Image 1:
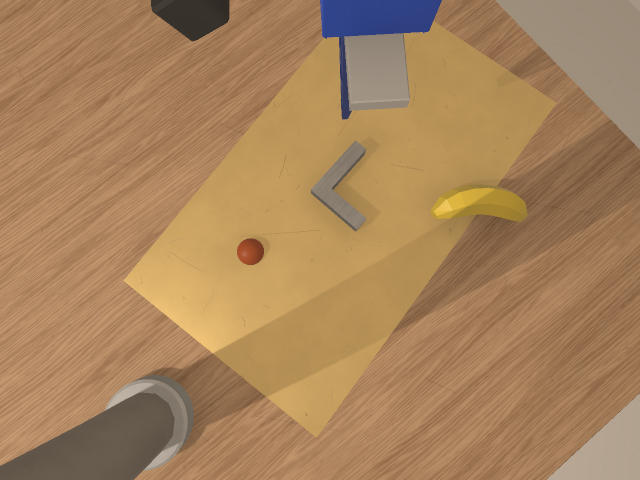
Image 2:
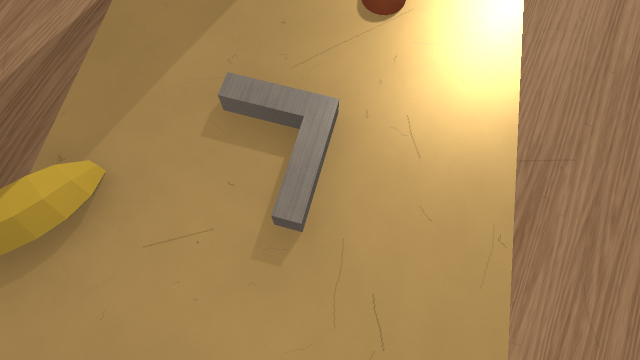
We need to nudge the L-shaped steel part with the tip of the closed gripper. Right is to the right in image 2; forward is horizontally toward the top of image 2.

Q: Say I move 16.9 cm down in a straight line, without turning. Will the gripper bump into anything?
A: Yes
